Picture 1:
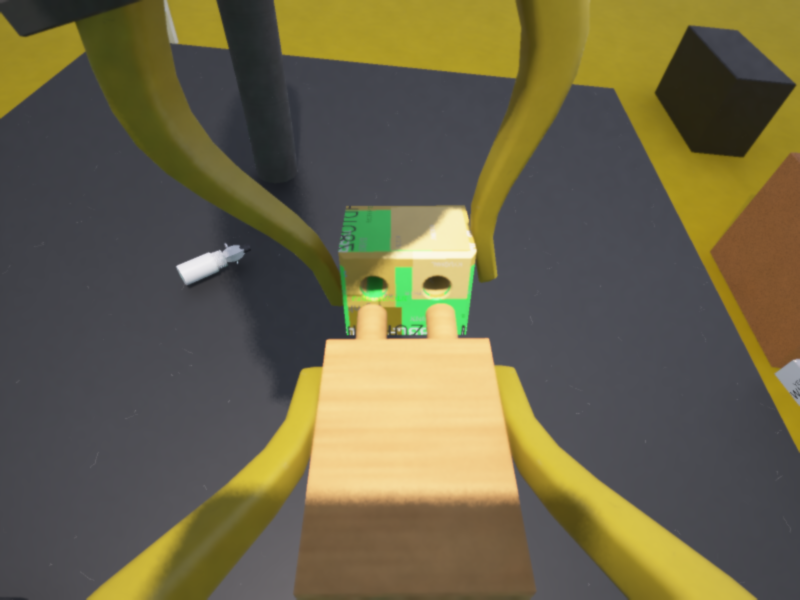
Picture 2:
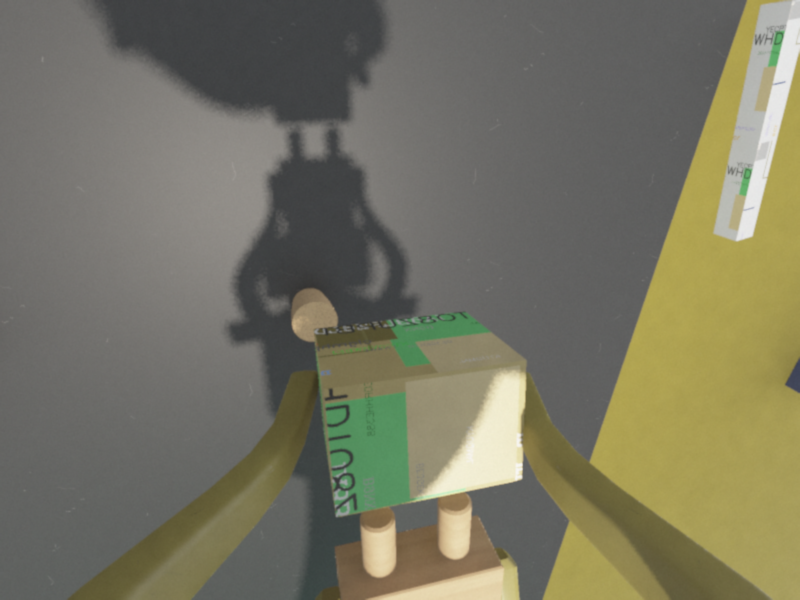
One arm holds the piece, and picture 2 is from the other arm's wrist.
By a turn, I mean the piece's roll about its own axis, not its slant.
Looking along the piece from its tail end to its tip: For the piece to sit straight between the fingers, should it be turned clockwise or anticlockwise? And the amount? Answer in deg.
0 deg
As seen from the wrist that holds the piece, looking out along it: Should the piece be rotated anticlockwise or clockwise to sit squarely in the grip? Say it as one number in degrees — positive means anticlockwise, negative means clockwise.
0
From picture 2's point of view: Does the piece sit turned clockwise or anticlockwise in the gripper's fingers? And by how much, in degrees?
0 deg
